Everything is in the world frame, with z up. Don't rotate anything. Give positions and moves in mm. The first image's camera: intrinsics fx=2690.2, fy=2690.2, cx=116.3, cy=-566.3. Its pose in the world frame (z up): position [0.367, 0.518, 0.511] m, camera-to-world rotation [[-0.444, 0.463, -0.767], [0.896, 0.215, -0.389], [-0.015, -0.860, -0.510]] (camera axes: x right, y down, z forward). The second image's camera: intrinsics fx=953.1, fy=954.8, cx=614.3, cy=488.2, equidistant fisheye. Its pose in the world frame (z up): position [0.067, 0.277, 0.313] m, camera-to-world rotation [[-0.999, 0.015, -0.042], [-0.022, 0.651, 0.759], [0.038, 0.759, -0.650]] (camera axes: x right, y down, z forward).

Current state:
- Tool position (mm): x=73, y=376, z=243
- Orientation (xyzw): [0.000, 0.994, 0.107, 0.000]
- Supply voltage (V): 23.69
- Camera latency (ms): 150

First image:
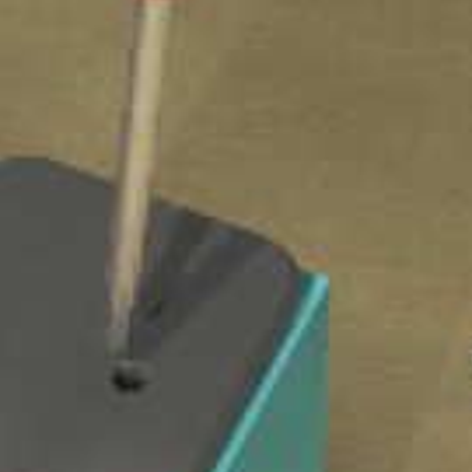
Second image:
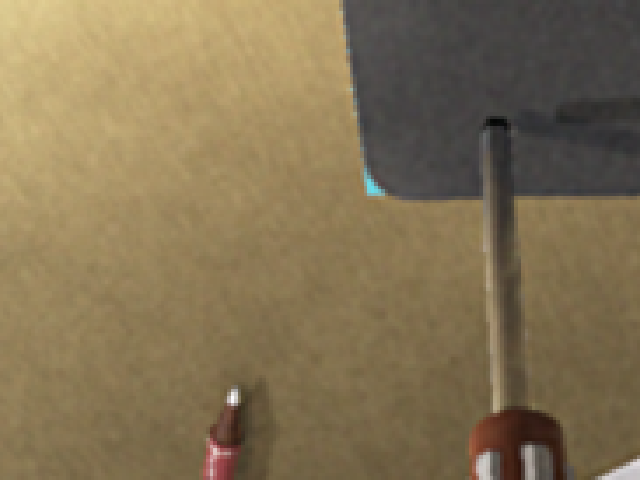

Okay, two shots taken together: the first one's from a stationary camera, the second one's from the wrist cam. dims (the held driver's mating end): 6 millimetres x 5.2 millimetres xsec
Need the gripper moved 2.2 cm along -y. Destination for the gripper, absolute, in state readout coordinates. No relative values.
x=73, y=354, z=243
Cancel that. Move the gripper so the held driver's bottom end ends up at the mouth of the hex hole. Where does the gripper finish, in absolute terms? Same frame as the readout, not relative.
x=73, y=379, z=235
